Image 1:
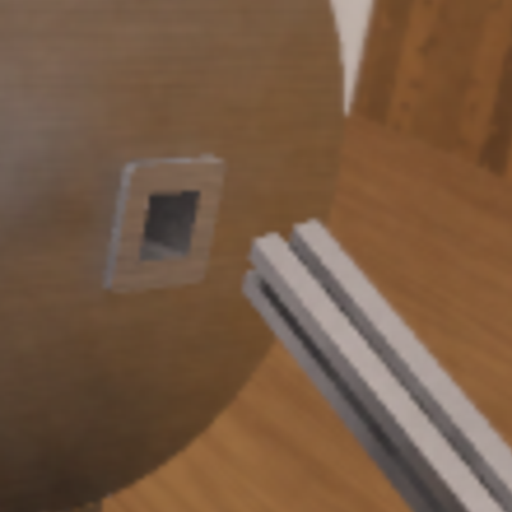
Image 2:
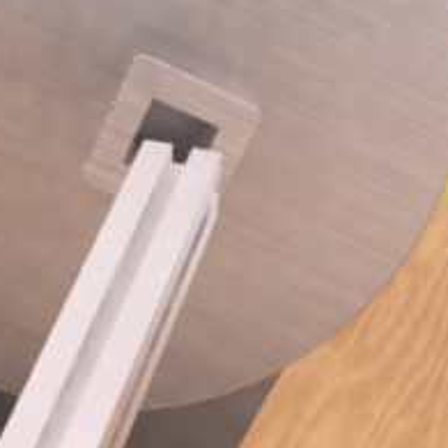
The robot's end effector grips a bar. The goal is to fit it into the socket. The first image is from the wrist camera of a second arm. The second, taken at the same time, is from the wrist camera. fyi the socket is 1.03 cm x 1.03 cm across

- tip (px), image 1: (279, 255)
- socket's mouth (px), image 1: (169, 226)
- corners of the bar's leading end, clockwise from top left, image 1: (253, 240), (316, 219), (303, 269), (242, 290)
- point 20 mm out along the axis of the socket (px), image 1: (270, 267)
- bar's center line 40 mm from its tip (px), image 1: (450, 469)
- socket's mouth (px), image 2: (170, 145)
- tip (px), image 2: (181, 178)
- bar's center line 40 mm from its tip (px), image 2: (88, 387)
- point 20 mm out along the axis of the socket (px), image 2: (170, 188)
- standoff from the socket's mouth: 20.6 mm
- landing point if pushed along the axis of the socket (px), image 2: (180, 134)
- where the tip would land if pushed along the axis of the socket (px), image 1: (174, 212)

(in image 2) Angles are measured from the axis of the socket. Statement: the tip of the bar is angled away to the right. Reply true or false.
true

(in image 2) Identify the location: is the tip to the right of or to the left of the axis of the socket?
right

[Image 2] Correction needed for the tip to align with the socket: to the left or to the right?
left

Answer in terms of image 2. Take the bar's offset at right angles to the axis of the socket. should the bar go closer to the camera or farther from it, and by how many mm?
farther from the camera, 1.5 mm

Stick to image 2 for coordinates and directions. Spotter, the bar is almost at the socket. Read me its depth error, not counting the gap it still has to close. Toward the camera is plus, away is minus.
+1.5 mm

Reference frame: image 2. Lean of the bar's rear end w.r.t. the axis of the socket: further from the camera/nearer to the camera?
further

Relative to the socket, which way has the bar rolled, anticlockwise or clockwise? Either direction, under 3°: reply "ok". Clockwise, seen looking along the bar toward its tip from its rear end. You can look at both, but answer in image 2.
anticlockwise

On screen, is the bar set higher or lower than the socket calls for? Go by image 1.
higher

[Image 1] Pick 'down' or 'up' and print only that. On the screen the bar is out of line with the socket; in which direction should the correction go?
down
